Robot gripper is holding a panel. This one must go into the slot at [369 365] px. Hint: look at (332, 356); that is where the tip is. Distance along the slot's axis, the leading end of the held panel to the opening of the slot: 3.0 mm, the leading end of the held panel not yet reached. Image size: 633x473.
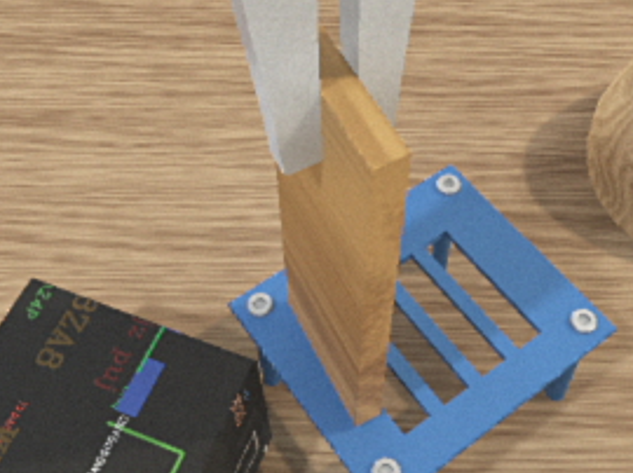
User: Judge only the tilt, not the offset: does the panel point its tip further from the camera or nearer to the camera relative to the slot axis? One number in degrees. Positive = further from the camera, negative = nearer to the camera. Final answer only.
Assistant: 2.5

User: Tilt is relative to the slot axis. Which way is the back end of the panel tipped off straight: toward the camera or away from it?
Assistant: The back end is tipped toward the camera.

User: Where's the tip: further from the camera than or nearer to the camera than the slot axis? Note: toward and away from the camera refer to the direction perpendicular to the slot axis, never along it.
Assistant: further

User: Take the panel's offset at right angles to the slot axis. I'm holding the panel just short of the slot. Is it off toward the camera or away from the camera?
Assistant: It's off away from the camera.

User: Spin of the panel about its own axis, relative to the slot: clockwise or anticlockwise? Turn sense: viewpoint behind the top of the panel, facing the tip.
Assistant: clockwise

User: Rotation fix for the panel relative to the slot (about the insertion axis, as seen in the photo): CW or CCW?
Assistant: CCW

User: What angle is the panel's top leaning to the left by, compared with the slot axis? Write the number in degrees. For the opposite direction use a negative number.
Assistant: -1.4
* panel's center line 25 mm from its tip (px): (332, 306)
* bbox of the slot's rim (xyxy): [312, 301, 431, 435]
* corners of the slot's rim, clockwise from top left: (312, 318), (338, 301), (431, 415), (404, 435)
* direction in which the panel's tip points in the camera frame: [-0.02, 0.60, 0.80]
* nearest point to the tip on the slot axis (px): (369, 359)
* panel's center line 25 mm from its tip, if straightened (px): (329, 301)
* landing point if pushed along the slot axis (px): (332, 362)
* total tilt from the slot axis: 2.8 deg
